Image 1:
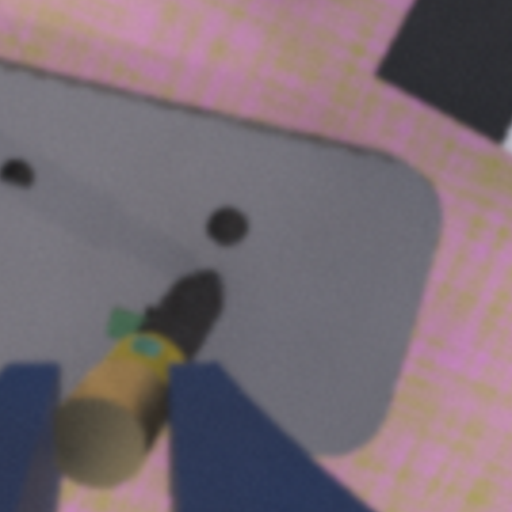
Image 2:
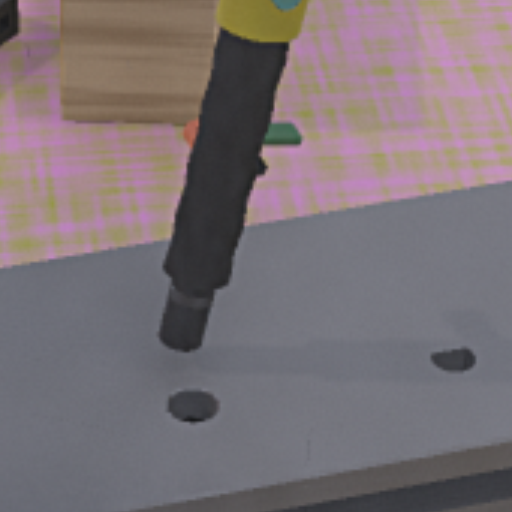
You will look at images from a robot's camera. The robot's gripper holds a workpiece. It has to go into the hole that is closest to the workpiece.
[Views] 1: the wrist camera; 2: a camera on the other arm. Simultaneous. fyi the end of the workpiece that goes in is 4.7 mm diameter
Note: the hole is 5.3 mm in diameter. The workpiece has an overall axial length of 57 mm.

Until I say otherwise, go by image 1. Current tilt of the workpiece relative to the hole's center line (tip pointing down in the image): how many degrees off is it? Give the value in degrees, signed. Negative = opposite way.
-1
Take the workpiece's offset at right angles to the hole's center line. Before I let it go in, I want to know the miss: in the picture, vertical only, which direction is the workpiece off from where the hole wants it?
Down
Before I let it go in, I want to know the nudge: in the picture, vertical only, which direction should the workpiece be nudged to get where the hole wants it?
Up
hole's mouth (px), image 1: (227, 227)
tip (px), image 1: (206, 285)
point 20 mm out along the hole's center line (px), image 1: (239, 260)
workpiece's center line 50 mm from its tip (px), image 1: (113, 418)
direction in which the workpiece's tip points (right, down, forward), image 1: [0.22, -0.01, 0.97]
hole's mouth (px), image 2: (192, 404)
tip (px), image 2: (179, 340)
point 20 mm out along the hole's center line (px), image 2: (198, 246)
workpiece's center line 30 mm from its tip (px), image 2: (243, 81)
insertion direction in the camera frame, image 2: [0.07, 0.75, 0.66]
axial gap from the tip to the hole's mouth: 0.2 cm
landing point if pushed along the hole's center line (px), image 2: (179, 358)
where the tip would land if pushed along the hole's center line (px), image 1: (206, 281)
